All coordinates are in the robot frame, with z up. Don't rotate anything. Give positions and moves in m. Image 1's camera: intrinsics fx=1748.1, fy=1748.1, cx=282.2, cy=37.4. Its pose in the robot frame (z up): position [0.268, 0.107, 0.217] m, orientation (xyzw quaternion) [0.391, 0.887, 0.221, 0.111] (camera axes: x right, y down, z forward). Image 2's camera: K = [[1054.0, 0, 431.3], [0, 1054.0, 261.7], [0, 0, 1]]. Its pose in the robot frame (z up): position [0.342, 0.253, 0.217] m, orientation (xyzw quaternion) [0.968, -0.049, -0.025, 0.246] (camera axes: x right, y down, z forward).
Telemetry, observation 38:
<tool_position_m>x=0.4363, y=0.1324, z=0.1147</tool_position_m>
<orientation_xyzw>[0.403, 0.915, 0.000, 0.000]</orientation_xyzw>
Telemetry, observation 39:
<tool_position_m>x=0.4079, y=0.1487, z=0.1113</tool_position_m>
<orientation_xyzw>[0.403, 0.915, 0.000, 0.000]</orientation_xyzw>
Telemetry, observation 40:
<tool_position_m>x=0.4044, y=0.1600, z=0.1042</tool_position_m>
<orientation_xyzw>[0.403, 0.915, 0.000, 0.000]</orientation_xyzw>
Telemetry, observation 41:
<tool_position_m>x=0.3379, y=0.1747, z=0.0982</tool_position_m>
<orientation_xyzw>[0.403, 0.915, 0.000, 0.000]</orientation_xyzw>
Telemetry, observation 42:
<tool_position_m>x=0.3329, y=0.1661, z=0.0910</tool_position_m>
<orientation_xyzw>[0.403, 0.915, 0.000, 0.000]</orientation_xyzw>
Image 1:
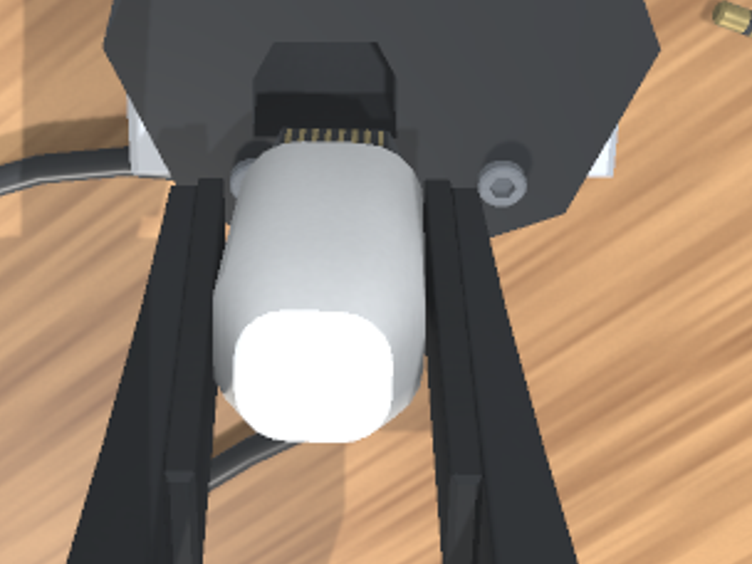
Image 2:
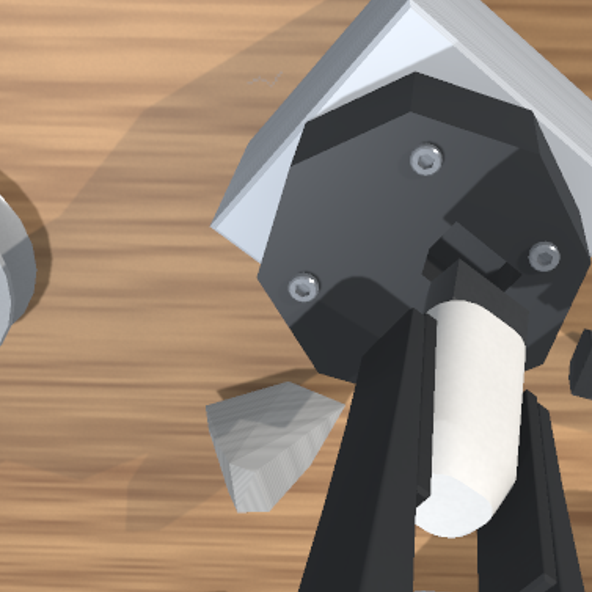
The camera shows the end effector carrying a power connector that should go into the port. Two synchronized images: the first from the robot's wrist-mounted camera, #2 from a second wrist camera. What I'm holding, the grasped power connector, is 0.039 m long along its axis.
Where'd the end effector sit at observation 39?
x=0.4079, y=0.1487, z=0.1113
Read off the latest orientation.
[0.403, 0.915, 0.000, 0.000]
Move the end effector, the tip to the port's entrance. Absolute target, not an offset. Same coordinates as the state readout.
x=0.3322, y=0.1641, z=0.0772
